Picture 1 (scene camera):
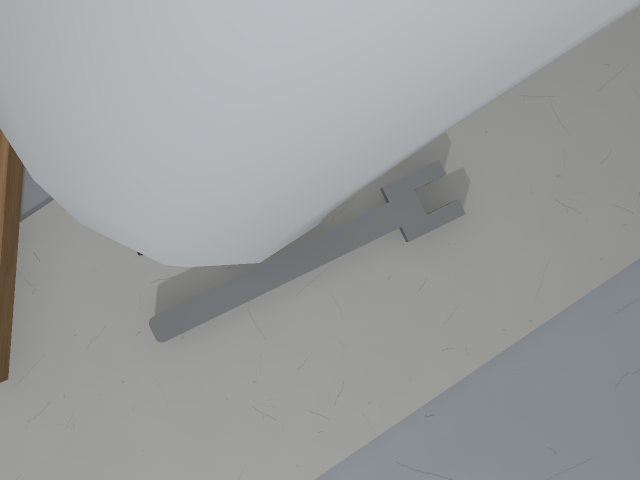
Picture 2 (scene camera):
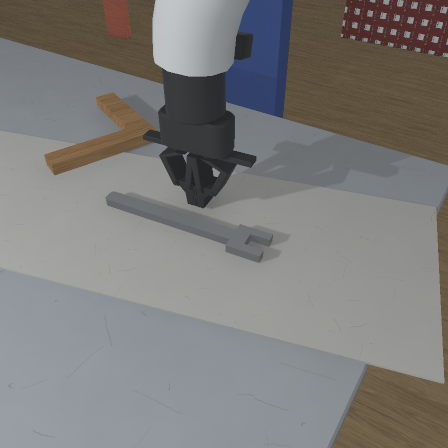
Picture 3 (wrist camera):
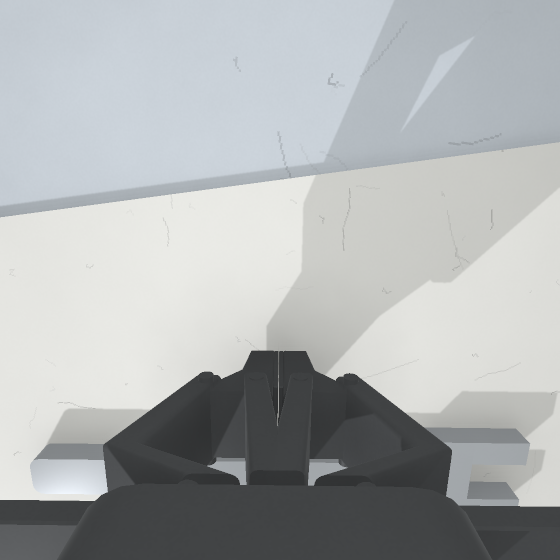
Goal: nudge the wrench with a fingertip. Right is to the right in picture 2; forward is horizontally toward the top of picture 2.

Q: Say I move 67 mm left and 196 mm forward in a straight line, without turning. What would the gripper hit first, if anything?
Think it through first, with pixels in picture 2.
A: Path of the gripper's tip: [200, 200] to [158, 116]
Height above the table: 4 mm to 4 mm
After 139 mm, a finger hits the L-shaped block at [157, 130].
Answer: The L-shaped block
